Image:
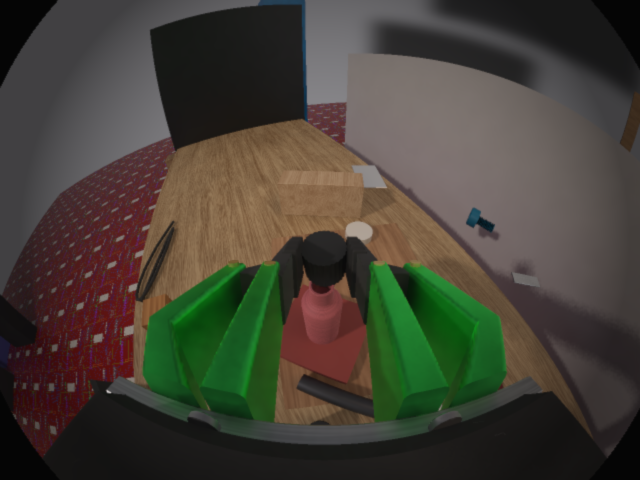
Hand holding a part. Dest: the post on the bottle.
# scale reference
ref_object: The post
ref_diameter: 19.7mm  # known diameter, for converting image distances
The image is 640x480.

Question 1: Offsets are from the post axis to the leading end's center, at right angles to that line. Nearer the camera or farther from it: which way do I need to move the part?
Farther from it.

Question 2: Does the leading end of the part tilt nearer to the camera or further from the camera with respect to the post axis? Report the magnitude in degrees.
Further, 2 deg

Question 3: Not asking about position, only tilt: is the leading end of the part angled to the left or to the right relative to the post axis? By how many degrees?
Right, 3 deg
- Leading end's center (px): (325, 269)
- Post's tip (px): (321, 284)
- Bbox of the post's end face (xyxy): [308, 274, 334, 295]
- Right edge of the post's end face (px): (334, 284)
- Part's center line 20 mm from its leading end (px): (323, 250)
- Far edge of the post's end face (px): (321, 274)
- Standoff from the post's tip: 27 mm
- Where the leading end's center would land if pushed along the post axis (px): (325, 290)
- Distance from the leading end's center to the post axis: 6 mm
